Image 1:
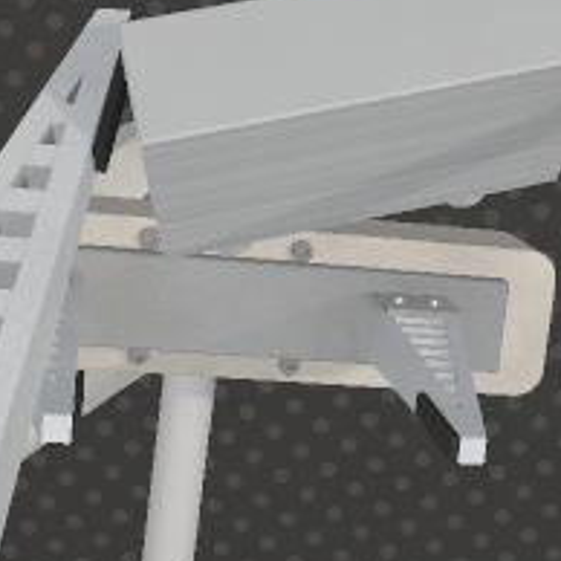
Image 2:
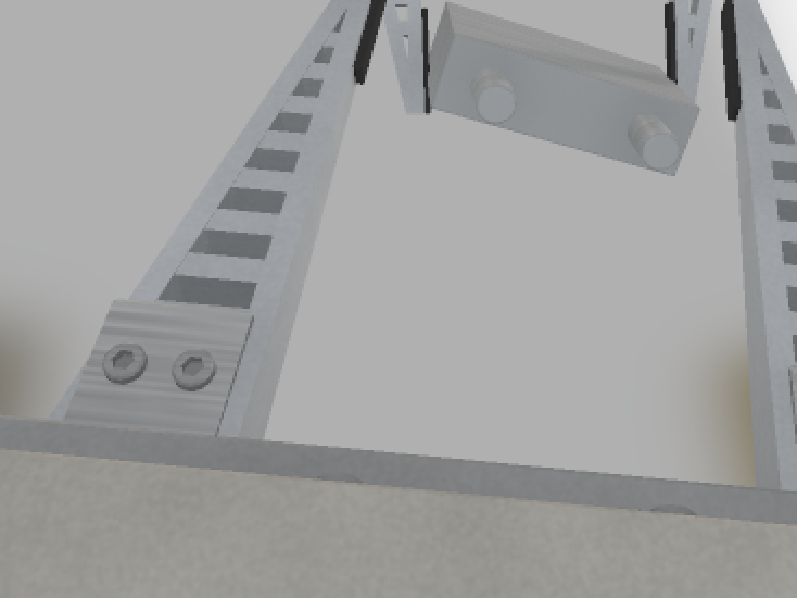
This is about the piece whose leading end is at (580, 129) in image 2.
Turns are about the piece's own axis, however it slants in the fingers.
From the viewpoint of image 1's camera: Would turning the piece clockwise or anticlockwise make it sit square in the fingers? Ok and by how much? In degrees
Clockwise, 19°
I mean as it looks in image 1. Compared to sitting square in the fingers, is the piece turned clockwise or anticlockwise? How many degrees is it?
Anticlockwise, 19°
